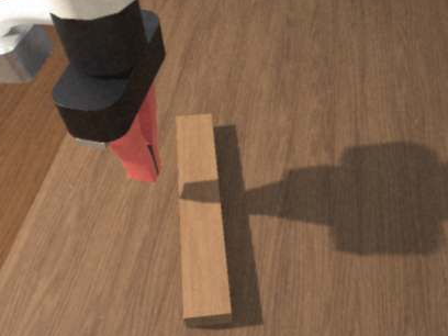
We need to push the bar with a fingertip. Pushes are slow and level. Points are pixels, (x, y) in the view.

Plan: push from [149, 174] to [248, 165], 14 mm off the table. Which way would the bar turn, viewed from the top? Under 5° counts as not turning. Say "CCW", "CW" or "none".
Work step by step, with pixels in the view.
In the view, it goes mostly right.
The center of mass is at [200, 206].
The push's line passes above the center of mass.
Pushing right, above the center of mass, turns it clockwise.
Answer: CW
